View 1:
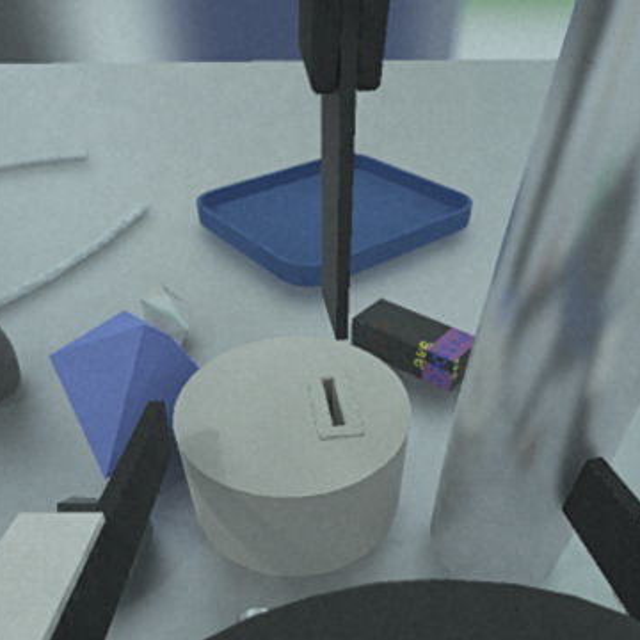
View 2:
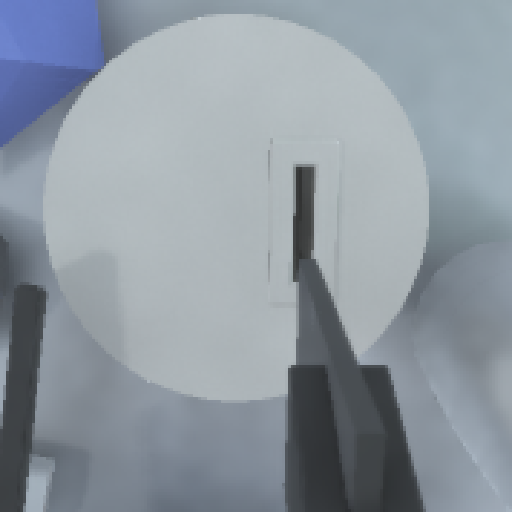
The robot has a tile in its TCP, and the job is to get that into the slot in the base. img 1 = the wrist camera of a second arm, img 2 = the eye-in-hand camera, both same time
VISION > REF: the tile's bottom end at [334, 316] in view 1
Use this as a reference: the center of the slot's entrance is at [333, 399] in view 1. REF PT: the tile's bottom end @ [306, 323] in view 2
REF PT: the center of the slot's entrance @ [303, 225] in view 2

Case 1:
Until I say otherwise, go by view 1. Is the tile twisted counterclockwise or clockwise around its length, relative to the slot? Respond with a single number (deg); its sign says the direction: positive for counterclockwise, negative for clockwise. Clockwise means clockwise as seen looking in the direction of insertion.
0
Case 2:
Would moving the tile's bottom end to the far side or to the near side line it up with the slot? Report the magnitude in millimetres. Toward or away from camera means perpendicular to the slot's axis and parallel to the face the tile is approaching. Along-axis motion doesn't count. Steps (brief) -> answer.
Leading end at [334, 316], slot at [333, 399]
Gap along the axis ≈ 32.4 mm
Pushed straight in, it lands at [332, 422]
Its miss has a component of 23.0 px to the near side
Scale that way ≈ 2.53 px/mm
Offset = 23.0 / 2.53 = 9.1 mm
=> far side, 9.1 mm
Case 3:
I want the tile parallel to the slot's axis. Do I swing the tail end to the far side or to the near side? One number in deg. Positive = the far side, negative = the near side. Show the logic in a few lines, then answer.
Leading end at [334, 316]
30 mm back along its center line: [336, 175]
If it were straight, that would be at [336, 175]
The difference has a component of 0.0 px to the near side
At about 2.03 px/mm, that's 0.0 / 2.03 = 0.0 mm
Its tail end leans asin(0.0 / 30) = 0° that way
=> 0
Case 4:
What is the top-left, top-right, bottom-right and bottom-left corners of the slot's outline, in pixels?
[321, 378], [332, 377], [345, 423], [333, 424]
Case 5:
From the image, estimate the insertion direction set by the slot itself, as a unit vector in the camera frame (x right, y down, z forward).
[0.03, 0.72, 0.70]
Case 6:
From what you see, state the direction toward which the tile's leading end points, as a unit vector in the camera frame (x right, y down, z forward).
[0.03, 0.72, 0.70]
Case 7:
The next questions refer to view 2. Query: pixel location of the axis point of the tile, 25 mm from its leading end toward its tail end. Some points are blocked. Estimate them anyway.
[319, 370]
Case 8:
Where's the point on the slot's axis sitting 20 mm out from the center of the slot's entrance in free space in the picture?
[312, 246]
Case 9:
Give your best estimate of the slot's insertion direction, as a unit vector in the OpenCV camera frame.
[-0.01, -0.31, 0.95]
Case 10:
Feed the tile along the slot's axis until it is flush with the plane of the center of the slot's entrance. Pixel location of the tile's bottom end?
[293, 277]
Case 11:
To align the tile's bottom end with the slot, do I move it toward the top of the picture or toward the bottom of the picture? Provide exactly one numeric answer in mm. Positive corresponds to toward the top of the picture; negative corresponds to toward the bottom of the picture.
8.9
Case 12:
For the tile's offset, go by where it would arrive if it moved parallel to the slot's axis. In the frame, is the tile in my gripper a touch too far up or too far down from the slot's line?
down
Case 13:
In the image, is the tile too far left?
Yes
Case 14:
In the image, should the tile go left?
No
